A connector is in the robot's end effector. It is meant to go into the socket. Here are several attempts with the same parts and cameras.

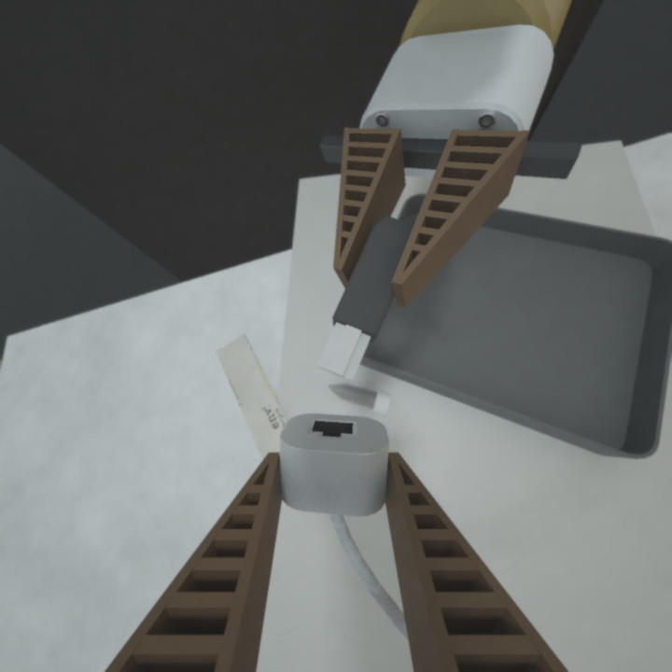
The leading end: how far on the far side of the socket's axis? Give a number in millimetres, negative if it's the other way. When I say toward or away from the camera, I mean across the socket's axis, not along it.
6

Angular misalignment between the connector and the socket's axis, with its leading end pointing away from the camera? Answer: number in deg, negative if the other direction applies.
-21

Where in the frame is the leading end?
(334, 374)

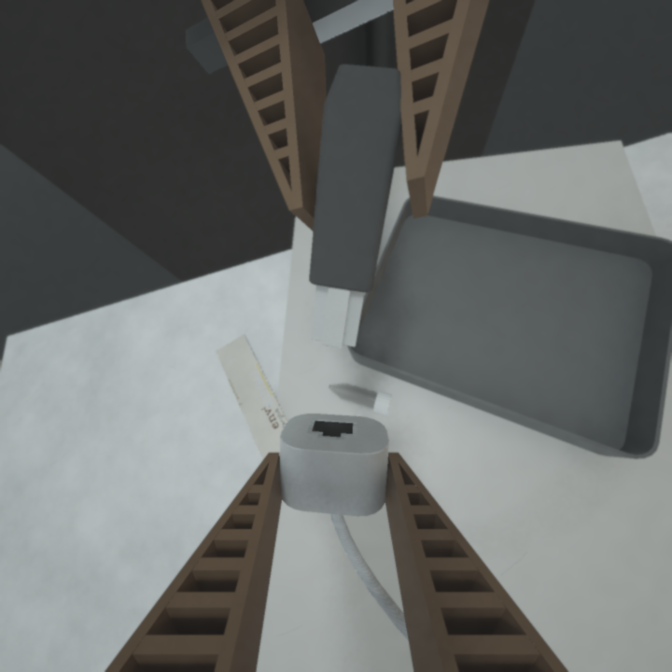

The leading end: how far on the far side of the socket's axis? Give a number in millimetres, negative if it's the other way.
-4

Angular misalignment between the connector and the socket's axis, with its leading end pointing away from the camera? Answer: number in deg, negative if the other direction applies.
14

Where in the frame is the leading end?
(334, 338)

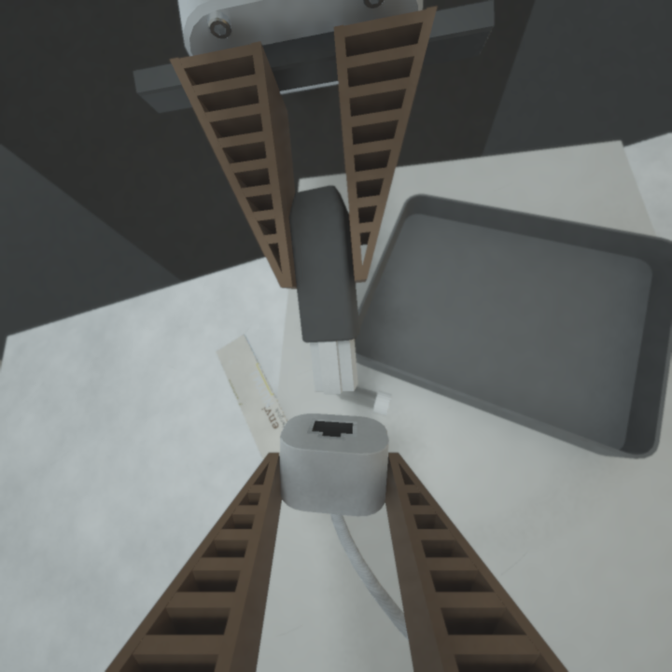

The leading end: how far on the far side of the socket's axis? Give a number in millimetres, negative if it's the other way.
1

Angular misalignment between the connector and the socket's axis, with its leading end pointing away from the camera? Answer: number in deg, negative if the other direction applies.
-2

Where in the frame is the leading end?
(336, 388)

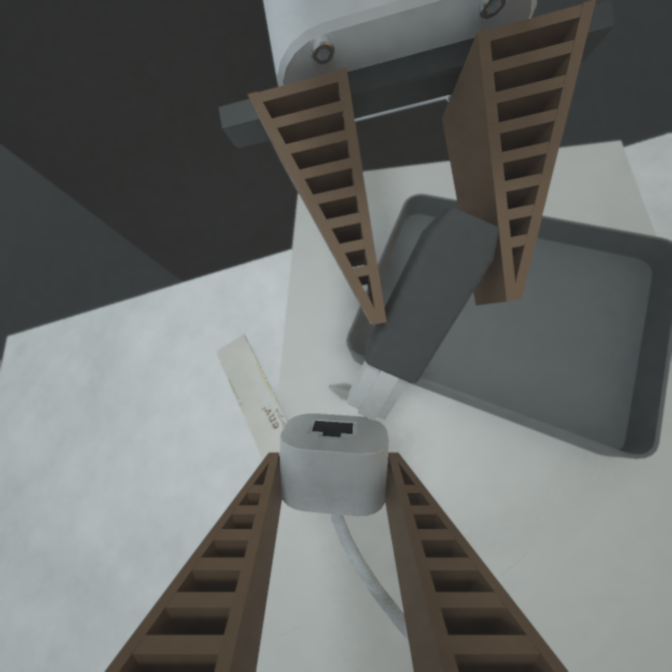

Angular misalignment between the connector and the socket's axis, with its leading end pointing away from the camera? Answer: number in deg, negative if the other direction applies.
13

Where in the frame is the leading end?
(366, 406)

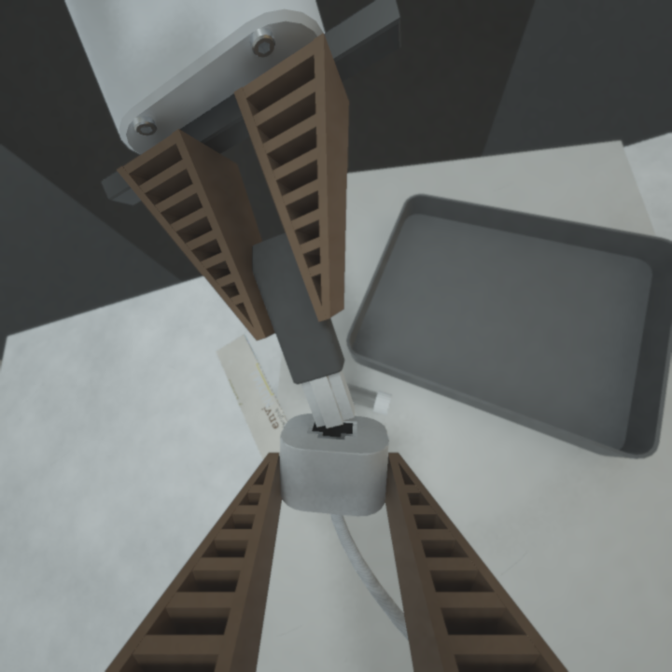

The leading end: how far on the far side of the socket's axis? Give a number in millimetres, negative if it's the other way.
2

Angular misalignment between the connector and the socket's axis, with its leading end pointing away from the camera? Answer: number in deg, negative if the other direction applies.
-1

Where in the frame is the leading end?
(336, 417)
